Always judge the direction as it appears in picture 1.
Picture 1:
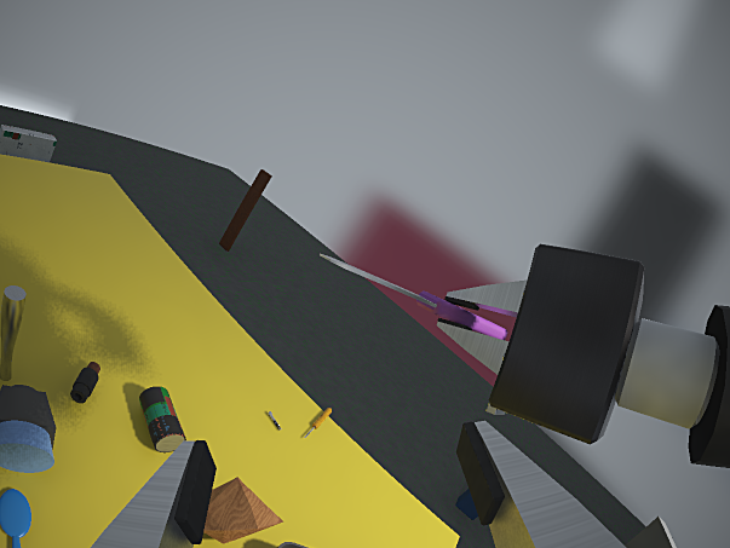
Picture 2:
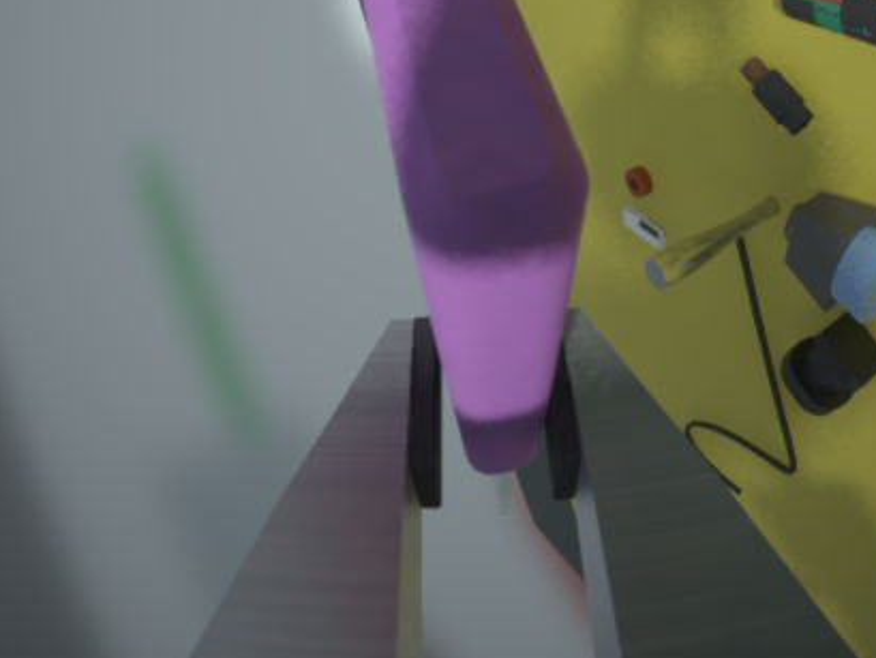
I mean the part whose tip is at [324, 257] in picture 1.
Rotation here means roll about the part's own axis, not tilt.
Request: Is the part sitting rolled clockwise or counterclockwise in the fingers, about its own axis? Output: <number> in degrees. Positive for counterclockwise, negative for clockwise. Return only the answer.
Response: -10
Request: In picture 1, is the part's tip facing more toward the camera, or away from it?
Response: toward
